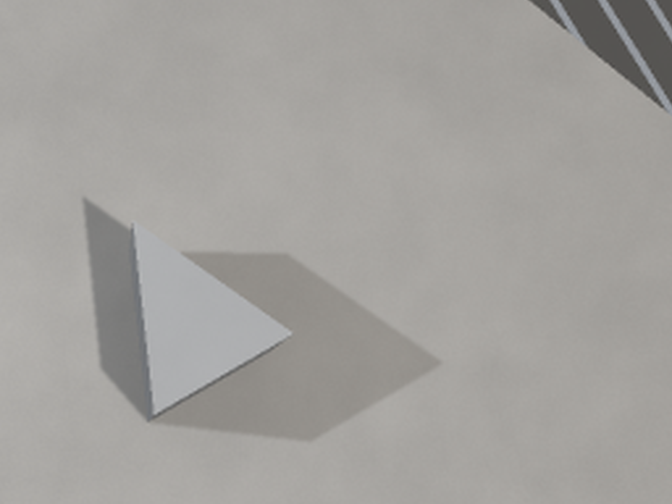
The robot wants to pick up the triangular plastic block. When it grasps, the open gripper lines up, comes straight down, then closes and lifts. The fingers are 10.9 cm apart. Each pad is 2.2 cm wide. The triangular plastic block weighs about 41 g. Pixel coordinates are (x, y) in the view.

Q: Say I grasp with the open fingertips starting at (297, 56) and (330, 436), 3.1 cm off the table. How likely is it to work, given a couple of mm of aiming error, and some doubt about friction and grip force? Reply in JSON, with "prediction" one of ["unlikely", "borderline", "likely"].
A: {"prediction": "unlikely"}
